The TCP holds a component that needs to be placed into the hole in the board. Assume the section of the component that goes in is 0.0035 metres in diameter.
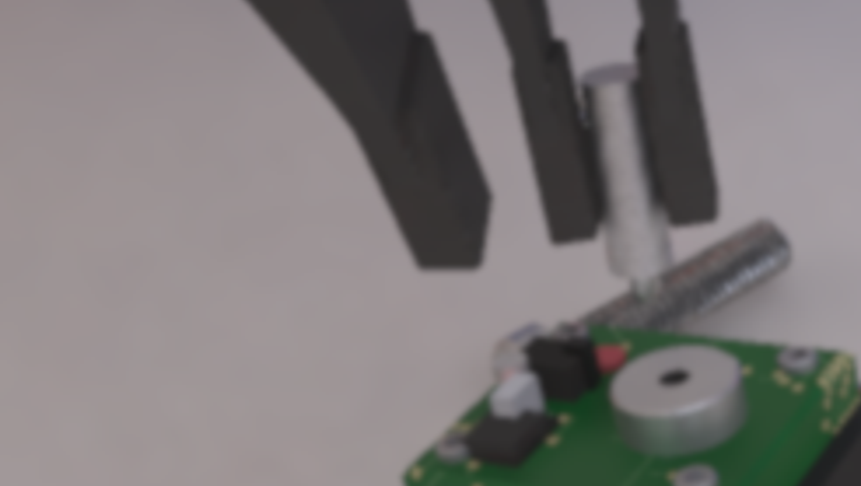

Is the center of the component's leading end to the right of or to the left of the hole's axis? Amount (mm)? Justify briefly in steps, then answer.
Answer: Leading end at [647, 302], hole at [674, 377]
Gap along the axis ≈ 11.0 mm
Pushed straight in, it lands at [663, 381]
Its miss has a component of 11.9 px left
Scale that way ≈ 8.15 px/mm
Offset = 11.9 / 8.15 = 1.5 mm
Answer: Left, 1.5 mm
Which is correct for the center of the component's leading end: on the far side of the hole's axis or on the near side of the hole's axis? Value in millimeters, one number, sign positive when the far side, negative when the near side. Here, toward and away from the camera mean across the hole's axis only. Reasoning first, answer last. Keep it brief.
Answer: Leading end at [647, 302], hole at [674, 377]
Gap along the axis ≈ 11.0 mm
Pushed straight in, it lands at [663, 381]
Its miss has a component of 1.2 px to the near side
Scale that way ≈ 3.97 px/mm
Offset = 1.2 / 3.97 = 0.3 mm
Answer: -0.3
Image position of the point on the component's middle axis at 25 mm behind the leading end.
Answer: [617, 106]
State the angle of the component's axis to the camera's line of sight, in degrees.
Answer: 65°
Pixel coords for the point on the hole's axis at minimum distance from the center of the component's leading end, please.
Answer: [659, 299]
